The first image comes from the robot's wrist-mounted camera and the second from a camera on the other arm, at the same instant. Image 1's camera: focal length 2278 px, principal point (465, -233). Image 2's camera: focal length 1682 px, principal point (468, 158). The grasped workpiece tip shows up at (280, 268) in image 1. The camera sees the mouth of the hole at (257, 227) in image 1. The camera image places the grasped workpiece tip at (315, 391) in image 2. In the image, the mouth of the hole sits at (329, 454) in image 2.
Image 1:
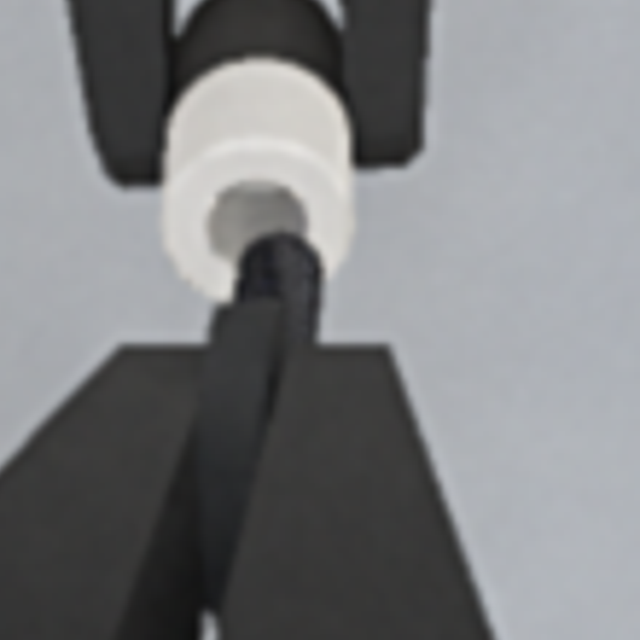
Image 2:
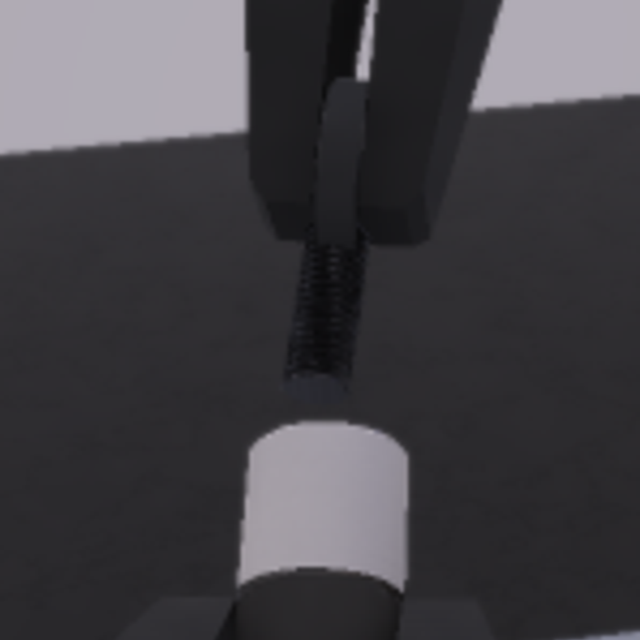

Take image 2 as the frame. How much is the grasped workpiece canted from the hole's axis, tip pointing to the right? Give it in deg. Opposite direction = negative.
-4
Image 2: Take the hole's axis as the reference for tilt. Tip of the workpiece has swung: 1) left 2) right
1
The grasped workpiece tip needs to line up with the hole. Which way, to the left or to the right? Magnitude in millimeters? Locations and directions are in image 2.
1.3 mm right
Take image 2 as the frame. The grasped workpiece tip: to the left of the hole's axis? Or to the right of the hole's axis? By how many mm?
1.3 mm left
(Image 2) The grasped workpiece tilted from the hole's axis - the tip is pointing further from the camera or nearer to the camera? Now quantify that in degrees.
1 degree further
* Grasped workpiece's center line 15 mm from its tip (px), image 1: (257, 426)
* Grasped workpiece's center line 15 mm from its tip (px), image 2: (342, 211)
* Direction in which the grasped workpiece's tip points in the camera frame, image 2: [-0.09, 0.83, -0.55]
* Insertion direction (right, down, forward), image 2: [-0.01, 0.83, -0.56]
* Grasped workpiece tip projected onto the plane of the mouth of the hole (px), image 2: (310, 453)
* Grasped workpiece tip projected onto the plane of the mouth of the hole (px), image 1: (280, 224)
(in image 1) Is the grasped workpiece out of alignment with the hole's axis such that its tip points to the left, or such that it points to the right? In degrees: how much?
5 degrees right
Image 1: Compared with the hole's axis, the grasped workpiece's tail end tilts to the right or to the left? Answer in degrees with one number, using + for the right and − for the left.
-5
